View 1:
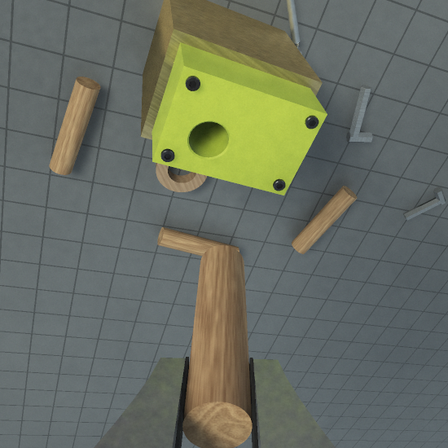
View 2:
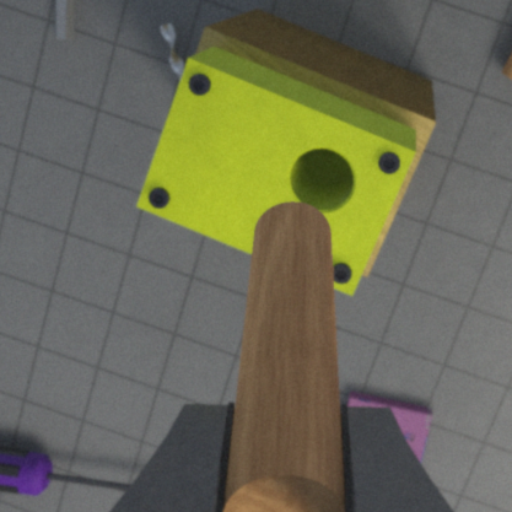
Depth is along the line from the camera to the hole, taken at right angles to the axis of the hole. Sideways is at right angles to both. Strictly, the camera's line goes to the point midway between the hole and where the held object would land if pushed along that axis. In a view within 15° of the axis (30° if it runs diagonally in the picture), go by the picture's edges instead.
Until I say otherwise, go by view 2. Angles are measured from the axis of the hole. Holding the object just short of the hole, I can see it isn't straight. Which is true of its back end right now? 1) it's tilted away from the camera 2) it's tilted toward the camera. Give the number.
1
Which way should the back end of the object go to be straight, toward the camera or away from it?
Toward the camera, by 8.3°.
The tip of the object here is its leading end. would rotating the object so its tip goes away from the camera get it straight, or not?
yes
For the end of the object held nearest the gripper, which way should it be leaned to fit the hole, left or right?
left
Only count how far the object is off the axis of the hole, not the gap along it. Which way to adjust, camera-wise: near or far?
Far.
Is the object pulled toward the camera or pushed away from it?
pulled
